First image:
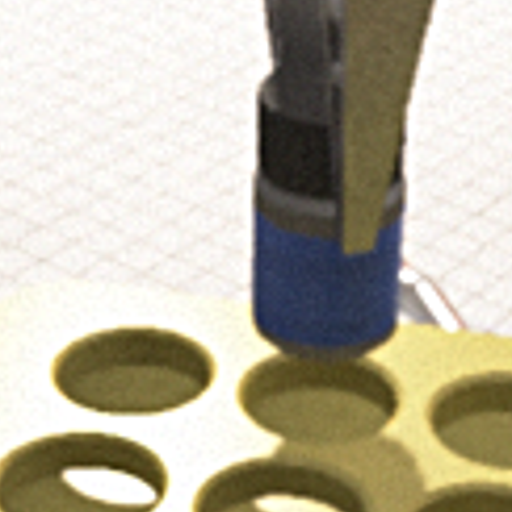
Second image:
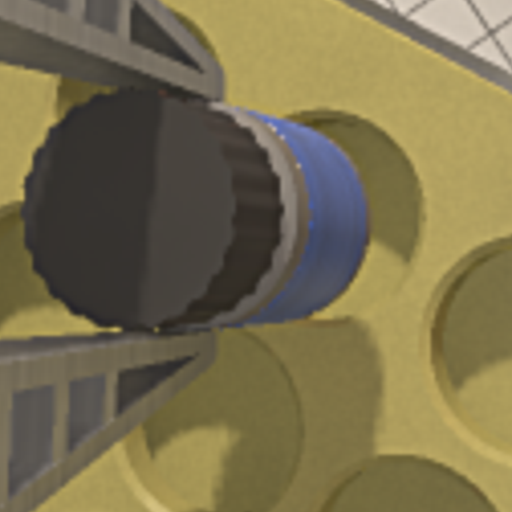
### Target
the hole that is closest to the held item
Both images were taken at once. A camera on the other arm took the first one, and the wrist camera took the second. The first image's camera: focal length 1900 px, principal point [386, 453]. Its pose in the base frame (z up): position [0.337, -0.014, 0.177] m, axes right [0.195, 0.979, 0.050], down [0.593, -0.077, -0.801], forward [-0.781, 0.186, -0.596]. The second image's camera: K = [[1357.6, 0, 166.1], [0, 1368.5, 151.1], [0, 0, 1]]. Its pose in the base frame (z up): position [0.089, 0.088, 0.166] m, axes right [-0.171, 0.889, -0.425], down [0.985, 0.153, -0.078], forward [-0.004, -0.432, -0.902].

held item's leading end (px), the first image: [324, 329]
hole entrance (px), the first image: [320, 394]
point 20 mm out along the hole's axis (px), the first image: [324, 287]
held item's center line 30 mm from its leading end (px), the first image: [330, 157]
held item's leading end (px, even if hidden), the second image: [281, 222]
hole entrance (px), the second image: [318, 218]
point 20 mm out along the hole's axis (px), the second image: [260, 212]
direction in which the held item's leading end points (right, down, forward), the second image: [0.42, 0.08, 0.90]
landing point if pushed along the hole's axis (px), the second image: [317, 225]
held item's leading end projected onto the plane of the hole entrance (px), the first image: [321, 397]

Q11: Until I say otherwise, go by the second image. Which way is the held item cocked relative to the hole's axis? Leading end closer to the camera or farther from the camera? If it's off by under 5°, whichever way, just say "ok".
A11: ok

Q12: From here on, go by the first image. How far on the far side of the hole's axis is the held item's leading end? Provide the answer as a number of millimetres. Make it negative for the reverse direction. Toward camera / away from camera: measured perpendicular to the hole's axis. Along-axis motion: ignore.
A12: -1
